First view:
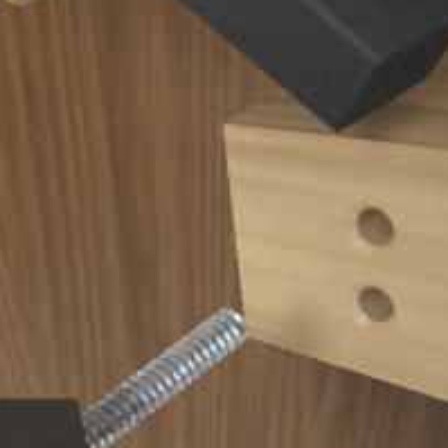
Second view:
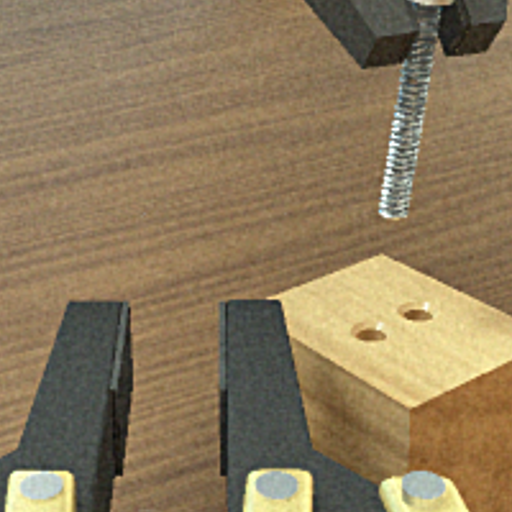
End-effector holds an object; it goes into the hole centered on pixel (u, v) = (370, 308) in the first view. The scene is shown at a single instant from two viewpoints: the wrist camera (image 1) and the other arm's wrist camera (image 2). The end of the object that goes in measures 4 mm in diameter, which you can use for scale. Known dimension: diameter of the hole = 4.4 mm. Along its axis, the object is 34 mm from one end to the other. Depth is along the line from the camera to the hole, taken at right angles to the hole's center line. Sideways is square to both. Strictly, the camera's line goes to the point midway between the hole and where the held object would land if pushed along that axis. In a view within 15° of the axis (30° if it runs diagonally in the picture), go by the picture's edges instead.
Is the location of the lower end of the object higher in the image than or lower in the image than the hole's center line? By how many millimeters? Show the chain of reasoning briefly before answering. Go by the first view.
Tip at [234, 323], hole at [370, 308]
Gap along the axis ≈ 19.0 mm
Pushed straight in, it lands at [349, 239]
Its miss has a component of 67.8 px toward the top of the picture
Scale that way ≈ 9.26 px/mm
Offset = 67.8 / 9.26 = 7.3 mm
Answer: higher, 7.3 mm
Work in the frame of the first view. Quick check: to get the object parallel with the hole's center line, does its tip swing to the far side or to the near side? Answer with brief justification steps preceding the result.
If it were straight, the object would be seen about 51° from end-on
It's seen about 59° from end-on
Its rear end leans 59 - 51 = 8° to the far side, so its tip points to the near side
Answer: far side
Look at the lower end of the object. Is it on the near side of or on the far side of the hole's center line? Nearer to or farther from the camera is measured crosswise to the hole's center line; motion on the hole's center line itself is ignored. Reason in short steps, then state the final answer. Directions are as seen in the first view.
The first view: tip at [234, 323], hole at [370, 308]
The second view: tip at [392, 214], hole at [418, 311]
Let g be the gap along the axis, d the offset away from the first view's camera, and s the offset downward in the first view
s ≈ -7.3 mm
In the first view it looks 10.4 mm out along the axis: 0.7 g + 0.71 d + 0.03 s = 10.4
In the second view it looks -3.8 mm across the axis (right is positive): 1.0 d + 0.01 s = -3.8
Solving: g = 19.0 mm, d = -3.7 mm
Answer: near side
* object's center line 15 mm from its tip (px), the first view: [121, 409]
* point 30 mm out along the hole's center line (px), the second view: [424, 119]
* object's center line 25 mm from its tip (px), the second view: [422, 34]
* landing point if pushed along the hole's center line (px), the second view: [390, 334]
